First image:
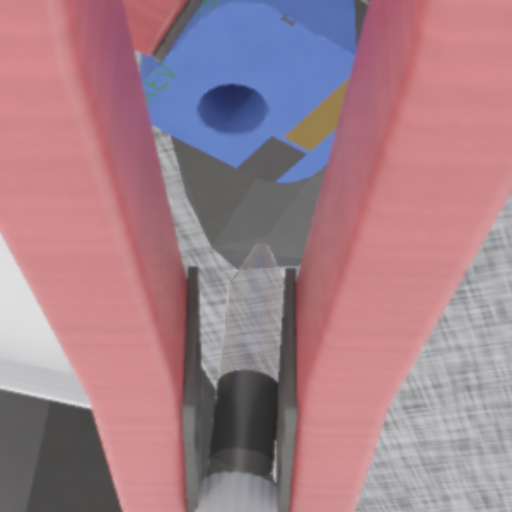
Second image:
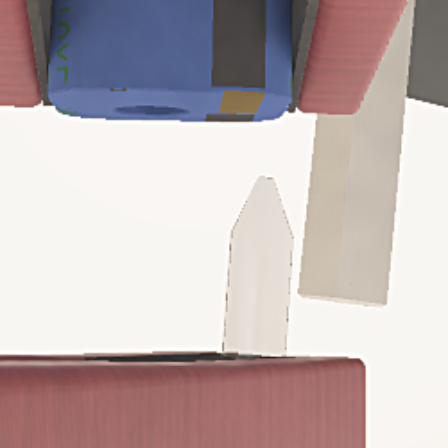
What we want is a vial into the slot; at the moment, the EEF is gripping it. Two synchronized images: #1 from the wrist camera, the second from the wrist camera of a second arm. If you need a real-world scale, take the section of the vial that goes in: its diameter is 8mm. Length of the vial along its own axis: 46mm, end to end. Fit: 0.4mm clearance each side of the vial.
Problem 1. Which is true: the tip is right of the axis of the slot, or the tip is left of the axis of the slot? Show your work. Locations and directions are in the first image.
Tip at (262, 247), slot at (232, 110)
Gap along the axis ≈ 6.3 mm
Pushed straight in, it lands at (262, 211)
Its miss has a component of 30.8 px right
Scale that way ≈ 7.55 px/mm
Offset = 30.8 / 7.55 = 4.1 mm
Answer: right
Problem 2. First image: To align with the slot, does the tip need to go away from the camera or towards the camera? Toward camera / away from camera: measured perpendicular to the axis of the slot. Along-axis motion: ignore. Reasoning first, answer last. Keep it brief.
The first image: tip at (262, 247), slot at (232, 110)
The second image: tip at (265, 177), slot at (151, 111)
Let g be the gap along the axis, d the offset away from the first image's camera, and s the offset to the right in the first image
s ≈ 4.1 mm
In the first image it looks 18.1 mm out along the axis: 0.72 g + 0.69 d - 0.01 s = 18.1
In the second image it looks 8.1 mm out along the axis: 0.99 g + 0.11 d - 0.08 s = 8.1
Solving: g = 6.3 mm, d = 19.7 mm
Answer: towards
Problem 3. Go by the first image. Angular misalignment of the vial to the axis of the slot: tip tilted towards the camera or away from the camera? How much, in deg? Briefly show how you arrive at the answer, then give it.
If it were straight, the vial would be seen about 52° from end-on
It's seen about 52° from end-on
Its rear end leans 52 - 52 = 0°
Answer: 0°
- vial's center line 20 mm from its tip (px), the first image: (250, 370)
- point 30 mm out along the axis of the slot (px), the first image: (228, 305)
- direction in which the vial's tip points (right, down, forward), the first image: [0.08, -0.86, 0.51]
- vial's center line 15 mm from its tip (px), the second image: (257, 296)
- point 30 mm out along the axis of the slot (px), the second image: (143, 371)
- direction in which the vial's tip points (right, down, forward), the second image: [0.08, -0.98, 0.18]
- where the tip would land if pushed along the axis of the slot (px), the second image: (266, 128)
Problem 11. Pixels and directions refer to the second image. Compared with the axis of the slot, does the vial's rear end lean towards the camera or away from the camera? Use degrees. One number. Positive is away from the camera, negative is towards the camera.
2
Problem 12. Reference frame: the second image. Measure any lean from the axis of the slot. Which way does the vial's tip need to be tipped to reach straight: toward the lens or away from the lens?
Away from the lens, by 2°.
